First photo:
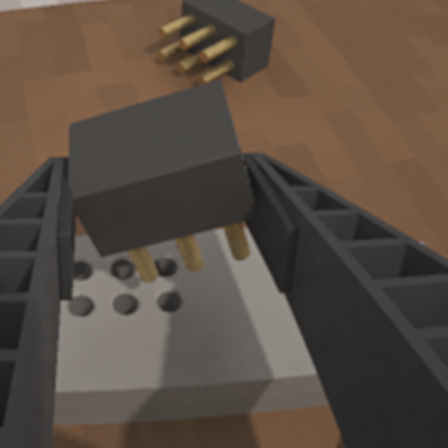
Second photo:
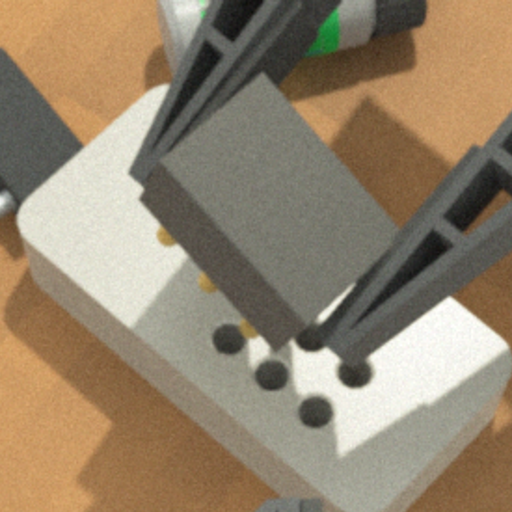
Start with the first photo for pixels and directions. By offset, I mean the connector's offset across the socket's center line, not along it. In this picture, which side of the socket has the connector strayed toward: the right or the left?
It has strayed toward the right.
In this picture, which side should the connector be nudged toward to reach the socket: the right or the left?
It should be nudged toward the left.
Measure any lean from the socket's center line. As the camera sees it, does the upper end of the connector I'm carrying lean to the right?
No
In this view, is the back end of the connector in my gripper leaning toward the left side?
Yes
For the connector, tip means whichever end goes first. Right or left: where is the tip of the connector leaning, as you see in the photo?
right
